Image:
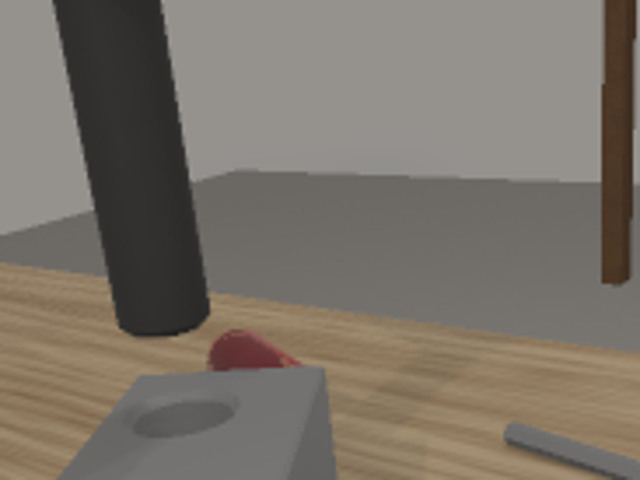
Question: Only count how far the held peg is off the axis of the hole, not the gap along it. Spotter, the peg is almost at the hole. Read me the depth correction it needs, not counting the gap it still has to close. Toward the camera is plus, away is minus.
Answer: +6.5 mm
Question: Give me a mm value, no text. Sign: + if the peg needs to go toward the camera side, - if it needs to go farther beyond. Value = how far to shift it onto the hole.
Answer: 6.5
